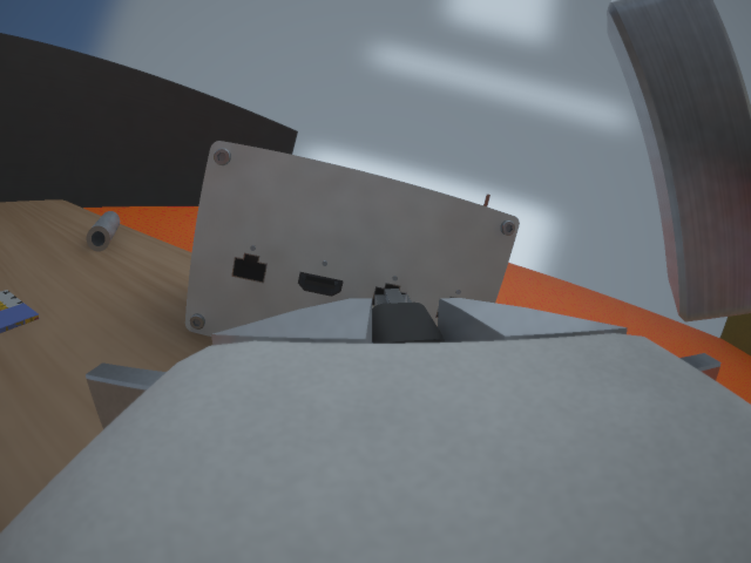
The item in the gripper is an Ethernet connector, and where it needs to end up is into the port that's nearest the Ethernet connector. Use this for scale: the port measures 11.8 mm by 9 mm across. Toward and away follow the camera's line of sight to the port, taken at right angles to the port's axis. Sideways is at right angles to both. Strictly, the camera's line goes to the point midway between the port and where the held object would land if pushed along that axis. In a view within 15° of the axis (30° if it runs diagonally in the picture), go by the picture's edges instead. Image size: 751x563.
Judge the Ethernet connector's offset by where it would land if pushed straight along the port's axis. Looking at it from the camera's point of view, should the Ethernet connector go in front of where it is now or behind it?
behind

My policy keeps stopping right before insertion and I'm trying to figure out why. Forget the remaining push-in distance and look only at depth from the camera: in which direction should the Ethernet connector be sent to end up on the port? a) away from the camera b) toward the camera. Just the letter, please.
a

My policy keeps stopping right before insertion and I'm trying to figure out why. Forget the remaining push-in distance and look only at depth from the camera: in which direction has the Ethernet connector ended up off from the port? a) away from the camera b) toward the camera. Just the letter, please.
b

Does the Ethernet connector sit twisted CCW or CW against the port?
It sits twisted 14.5° CCW.

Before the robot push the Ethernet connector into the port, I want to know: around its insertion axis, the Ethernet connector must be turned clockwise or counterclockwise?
Clockwise

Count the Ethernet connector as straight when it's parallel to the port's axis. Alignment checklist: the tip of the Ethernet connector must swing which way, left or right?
left
